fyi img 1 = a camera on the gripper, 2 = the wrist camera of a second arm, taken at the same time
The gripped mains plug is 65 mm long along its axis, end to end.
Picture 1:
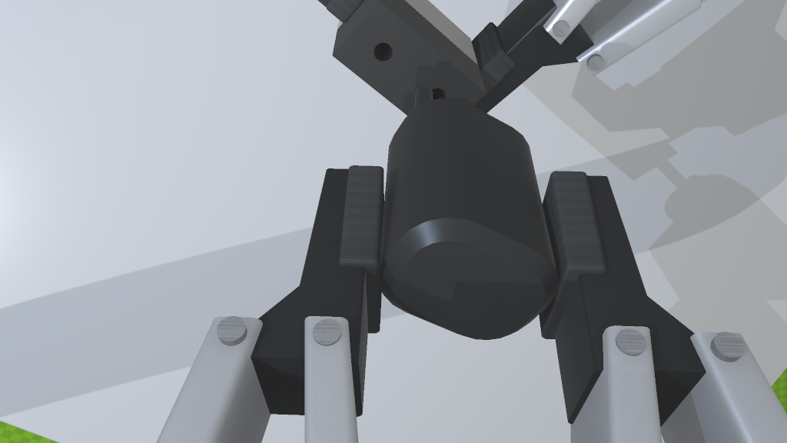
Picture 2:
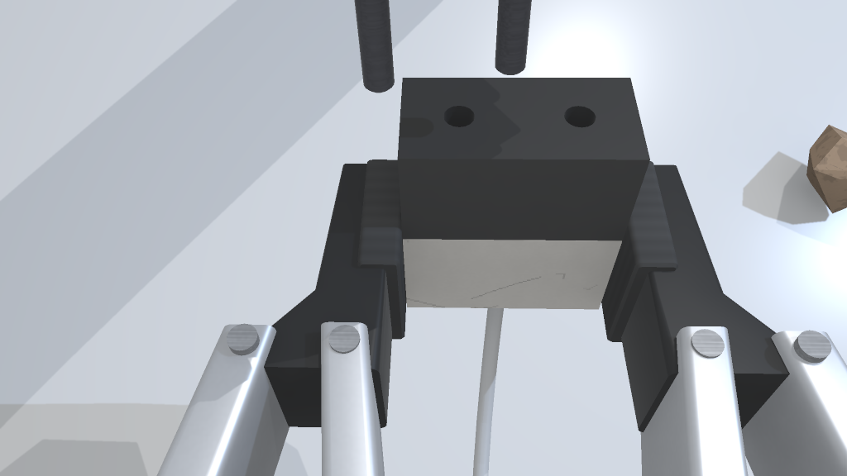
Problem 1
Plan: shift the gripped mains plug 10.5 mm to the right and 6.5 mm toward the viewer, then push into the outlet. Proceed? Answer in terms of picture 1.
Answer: Not yet. That move goes the wrong way. Tilt the gripped mains plug's back end 3 degrees to the right and 4 degrees toward the viewer, pivoting on its tip. Twist it 12 degrees clockwise, as seen from its back end. Shift the gripped mains plug 10.5 mm to the left and 6.5 mm toward the viewer. Then push it straight in.
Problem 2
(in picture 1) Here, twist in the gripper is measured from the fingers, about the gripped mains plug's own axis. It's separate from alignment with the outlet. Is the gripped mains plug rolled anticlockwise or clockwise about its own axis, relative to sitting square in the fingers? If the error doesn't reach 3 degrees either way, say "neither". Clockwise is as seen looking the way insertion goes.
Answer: clockwise
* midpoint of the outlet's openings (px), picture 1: [410, 74]
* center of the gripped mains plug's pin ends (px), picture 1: [456, 110]
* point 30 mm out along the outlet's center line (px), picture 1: [413, 127]
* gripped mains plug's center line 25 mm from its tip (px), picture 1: [459, 166]
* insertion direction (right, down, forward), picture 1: [0.00, -0.58, 0.81]
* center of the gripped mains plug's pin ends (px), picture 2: [445, 77]
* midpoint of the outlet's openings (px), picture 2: [519, 116]
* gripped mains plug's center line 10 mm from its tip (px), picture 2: [444, 13]
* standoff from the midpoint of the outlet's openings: 11.0 mm
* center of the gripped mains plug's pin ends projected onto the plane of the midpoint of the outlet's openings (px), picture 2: [444, 133]
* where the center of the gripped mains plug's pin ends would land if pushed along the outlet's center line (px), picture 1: [452, 92]
